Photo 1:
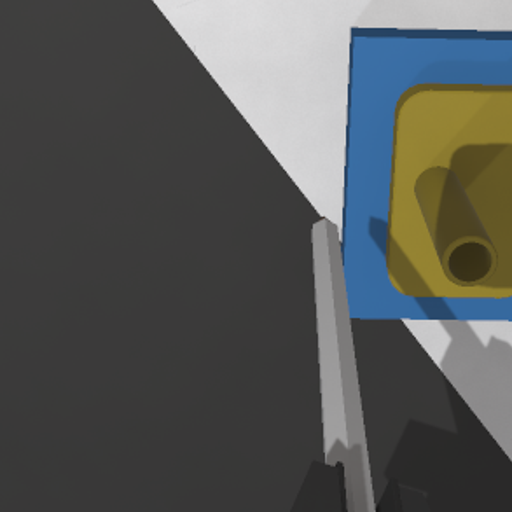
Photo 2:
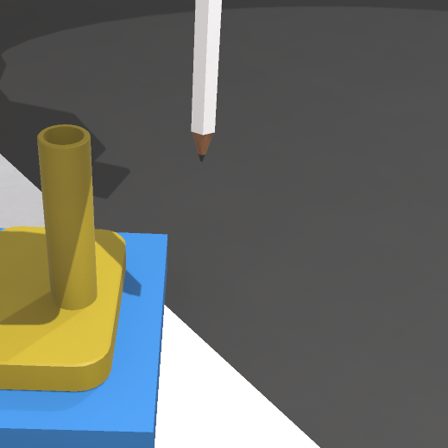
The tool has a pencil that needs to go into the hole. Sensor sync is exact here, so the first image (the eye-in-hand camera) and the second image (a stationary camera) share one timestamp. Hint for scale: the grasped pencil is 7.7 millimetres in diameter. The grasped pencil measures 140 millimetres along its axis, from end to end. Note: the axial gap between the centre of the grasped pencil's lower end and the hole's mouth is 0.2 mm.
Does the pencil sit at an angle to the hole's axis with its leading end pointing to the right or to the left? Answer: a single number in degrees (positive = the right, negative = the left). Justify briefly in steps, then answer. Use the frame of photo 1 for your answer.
Leading end at (323, 217)
50 mm back along its center line: (331, 299)
If it were straight, that would be at (330, 299)
The difference has a component of 1.0 px to the right
At about 4.44 px/mm, that's 1.0 / 4.44 = 0.2 mm
Its back end leans asin(0.2 / 50) = 0° that way
Answer: 0

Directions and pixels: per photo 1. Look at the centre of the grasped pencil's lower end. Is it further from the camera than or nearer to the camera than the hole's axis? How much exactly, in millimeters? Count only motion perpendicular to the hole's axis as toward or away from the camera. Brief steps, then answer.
Photo 1: leading end at (323, 217), hole at (470, 262)
Photo 2: leading end at (201, 161), hole at (63, 135)
Let g be the gap along the axis, d the offset away from photo 1's camera, and s the offset to the right in photo 1
s ≈ -36.1 mm
In photo 1 it looks -27.0 mm out along the axis: 0.45 g + 0.88 d + 0.14 s = -27.0
In photo 2 it looks -9.0 mm out along the axis: 0.89 g + 0.45 d - 0.06 s = -9.0
Solving: g = 0.1 mm, d = -25.0 mm
Answer: Nearer, 25.0 mm
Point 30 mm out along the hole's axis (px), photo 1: (492, 311)
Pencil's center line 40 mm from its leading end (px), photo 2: (207, 27)
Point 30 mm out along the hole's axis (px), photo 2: (57, 39)
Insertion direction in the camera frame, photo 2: [-0.05, 0.83, 0.56]
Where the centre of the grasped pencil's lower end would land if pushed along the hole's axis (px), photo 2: (201, 161)
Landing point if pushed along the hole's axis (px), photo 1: (323, 217)
